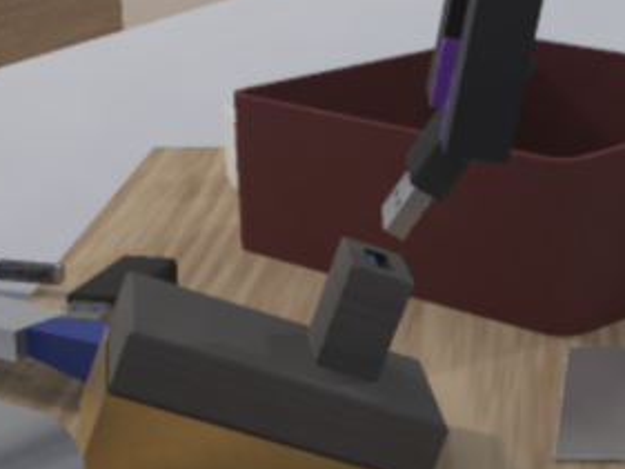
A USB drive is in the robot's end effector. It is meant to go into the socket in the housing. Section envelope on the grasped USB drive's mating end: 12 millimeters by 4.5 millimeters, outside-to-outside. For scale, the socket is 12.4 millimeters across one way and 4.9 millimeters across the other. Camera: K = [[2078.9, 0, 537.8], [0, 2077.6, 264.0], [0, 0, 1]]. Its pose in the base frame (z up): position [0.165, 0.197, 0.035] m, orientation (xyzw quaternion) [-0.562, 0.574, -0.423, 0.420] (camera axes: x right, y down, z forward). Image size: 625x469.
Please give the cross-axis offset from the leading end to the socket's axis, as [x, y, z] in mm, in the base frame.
[0.1, 0.1, 0.0]
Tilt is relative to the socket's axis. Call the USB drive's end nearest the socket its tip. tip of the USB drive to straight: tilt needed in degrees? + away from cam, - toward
-8°
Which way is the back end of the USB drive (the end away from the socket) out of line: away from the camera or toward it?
Toward it
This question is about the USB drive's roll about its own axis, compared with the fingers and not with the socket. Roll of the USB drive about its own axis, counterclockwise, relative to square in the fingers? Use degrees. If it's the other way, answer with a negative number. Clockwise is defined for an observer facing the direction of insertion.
-3
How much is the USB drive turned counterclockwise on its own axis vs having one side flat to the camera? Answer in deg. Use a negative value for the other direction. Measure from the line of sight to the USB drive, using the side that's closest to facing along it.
16
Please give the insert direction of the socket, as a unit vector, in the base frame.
[-0.06, 0.37, -0.93]
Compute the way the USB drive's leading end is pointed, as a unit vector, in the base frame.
[0.08, 0.57, -0.82]
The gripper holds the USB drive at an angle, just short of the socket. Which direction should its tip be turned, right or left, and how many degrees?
Right, 13 degrees
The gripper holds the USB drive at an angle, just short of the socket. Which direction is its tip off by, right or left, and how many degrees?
Left, 13 degrees
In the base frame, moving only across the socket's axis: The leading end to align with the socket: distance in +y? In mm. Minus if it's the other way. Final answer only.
0
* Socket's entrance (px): (378, 259)
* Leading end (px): (391, 224)
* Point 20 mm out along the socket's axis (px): (411, 171)
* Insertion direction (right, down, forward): [-0.36, 0.91, 0.20]
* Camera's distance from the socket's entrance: 43.4 cm
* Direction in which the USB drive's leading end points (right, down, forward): [-0.56, 0.77, 0.30]
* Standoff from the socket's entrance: 8 mm
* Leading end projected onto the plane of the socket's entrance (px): (378, 259)
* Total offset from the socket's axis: 0 mm
